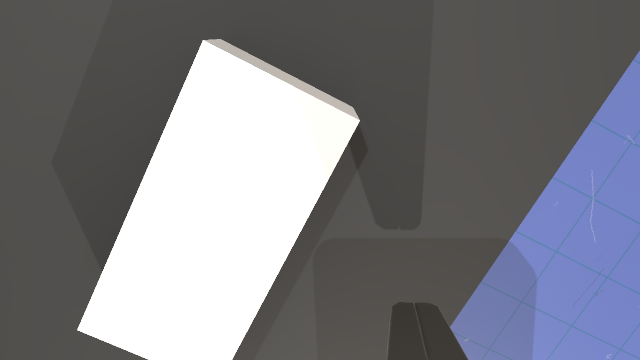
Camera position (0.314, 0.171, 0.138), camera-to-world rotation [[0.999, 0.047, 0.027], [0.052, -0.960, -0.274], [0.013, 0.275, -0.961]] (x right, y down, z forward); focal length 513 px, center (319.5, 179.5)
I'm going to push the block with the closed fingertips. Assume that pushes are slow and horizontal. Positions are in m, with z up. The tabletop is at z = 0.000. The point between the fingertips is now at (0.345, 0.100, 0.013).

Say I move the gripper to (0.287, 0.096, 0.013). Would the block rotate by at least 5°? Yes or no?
Yes

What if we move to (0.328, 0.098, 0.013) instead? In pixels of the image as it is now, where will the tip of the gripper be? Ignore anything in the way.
(349, 311)

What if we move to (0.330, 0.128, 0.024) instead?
(370, 226)
